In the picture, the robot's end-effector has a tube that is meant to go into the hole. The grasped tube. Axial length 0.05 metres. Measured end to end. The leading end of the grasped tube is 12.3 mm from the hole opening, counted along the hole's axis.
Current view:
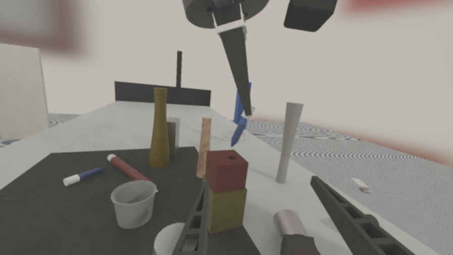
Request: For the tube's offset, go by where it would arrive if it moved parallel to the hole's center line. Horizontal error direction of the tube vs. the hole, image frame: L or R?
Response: L
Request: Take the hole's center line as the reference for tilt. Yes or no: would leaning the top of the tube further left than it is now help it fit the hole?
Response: yes
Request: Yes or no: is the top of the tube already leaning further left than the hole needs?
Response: no
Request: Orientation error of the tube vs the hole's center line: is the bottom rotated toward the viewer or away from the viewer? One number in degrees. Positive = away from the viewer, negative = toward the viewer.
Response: -4
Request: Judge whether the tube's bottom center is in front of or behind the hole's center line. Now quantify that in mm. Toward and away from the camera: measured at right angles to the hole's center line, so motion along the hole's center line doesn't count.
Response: Unclear from this view: probably between 8.0 mm in front and 4.0 mm behind. I'd look again from closer, or from another side.
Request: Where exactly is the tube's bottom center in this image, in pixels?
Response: (231, 147)
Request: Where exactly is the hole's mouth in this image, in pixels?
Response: (232, 157)
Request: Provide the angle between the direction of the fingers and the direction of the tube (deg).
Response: 37
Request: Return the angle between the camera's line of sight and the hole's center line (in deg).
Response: 67
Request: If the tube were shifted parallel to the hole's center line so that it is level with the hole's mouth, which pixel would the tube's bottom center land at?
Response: (230, 157)
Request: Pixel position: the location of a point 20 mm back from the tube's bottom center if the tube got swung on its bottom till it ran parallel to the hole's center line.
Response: (233, 129)
